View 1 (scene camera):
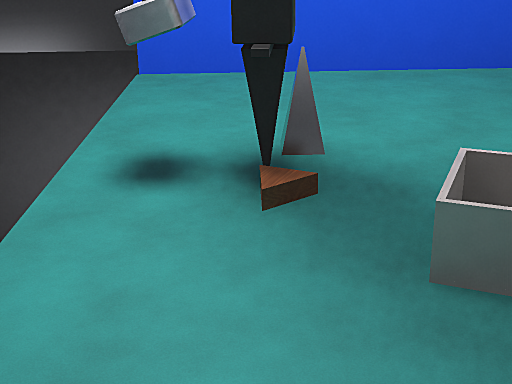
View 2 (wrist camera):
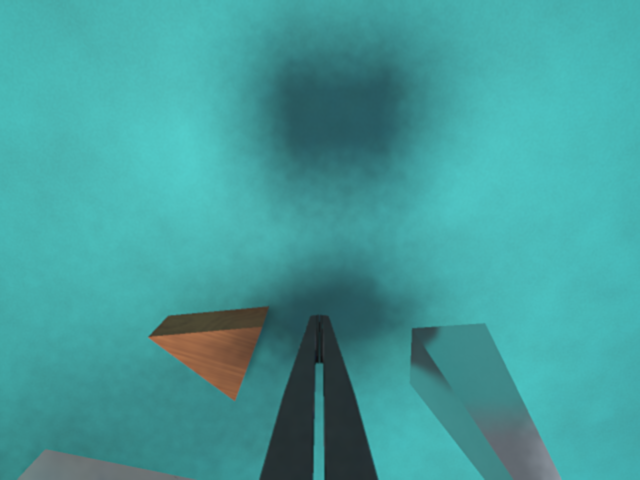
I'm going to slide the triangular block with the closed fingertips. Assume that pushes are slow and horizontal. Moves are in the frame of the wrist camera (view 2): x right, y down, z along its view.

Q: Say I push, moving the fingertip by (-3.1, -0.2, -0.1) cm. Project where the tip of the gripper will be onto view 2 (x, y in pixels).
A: (249, 314)

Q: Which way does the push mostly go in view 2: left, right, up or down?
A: left

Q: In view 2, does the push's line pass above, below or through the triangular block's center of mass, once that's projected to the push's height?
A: Above it

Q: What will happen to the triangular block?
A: It slides, and turns counterclockwise by about 20° (seen from above).

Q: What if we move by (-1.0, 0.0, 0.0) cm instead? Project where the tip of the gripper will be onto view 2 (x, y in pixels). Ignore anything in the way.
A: (296, 318)
